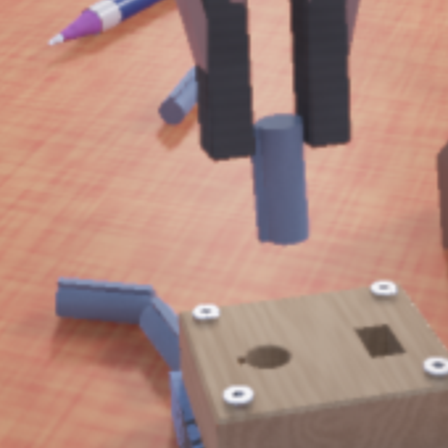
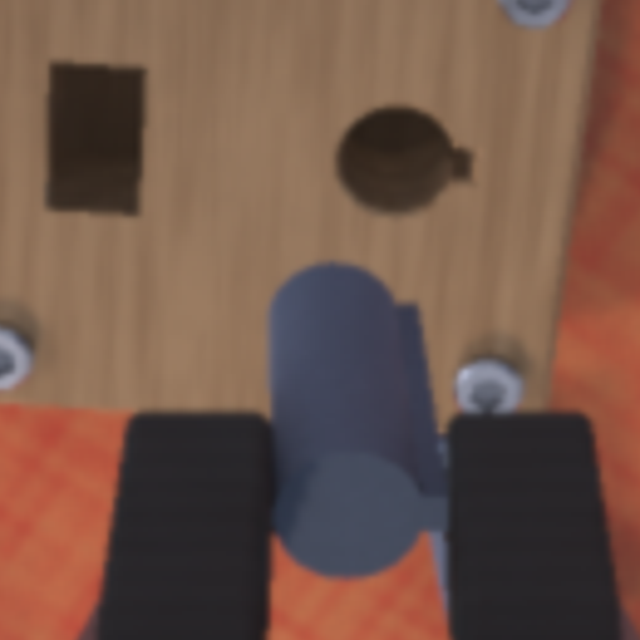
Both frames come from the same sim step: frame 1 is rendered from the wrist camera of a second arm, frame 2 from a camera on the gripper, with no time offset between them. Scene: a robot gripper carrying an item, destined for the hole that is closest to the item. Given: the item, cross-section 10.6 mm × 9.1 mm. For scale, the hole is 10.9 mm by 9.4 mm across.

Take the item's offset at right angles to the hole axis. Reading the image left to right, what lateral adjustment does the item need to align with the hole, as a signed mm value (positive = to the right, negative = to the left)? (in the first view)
-5 mm
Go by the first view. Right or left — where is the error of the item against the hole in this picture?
Right
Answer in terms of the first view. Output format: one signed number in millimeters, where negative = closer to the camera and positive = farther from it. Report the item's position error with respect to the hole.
2
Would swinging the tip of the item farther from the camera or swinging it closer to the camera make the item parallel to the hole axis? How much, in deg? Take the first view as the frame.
0°
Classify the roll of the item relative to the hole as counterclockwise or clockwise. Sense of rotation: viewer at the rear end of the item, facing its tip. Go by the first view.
Counterclockwise
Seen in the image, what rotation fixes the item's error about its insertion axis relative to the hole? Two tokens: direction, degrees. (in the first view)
clockwise 5
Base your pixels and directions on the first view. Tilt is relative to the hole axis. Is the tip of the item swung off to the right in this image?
Yes.
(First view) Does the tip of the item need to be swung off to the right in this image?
No.
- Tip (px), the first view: [287, 235]
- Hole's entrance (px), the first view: [267, 356]
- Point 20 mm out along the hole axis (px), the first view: [264, 268]
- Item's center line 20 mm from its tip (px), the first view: [280, 143]
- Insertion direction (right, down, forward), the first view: [0.03, 0.95, 0.32]
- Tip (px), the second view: [332, 319]
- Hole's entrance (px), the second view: [396, 161]
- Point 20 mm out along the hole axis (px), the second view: [402, 276]
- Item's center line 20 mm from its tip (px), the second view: [345, 475]
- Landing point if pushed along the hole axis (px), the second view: [334, 162]
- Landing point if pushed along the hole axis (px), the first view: [290, 352]
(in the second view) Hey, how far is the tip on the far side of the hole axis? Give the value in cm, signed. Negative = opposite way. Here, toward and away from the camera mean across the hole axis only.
0.0
